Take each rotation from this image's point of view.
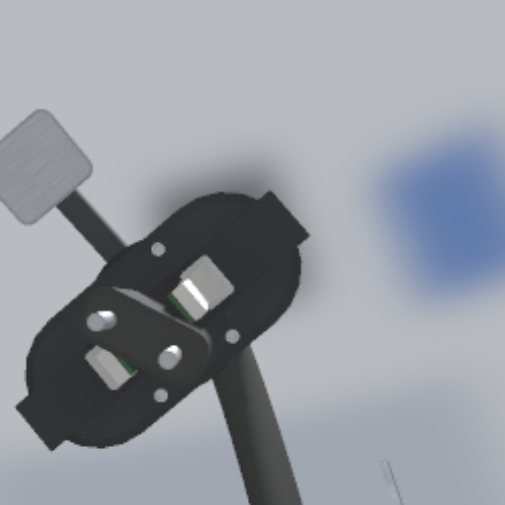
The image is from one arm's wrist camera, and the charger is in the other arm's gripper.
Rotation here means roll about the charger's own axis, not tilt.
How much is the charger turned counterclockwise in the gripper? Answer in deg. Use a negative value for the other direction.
23
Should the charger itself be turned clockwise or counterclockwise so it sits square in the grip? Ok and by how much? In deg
23° clockwise
